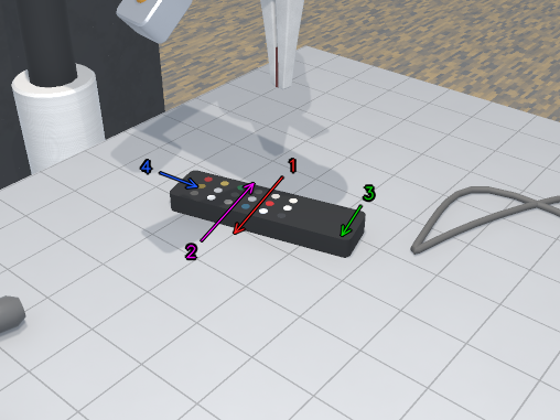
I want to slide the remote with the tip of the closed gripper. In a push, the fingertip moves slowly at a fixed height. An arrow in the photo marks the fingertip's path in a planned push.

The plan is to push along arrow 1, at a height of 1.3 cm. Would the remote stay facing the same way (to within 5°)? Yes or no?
No
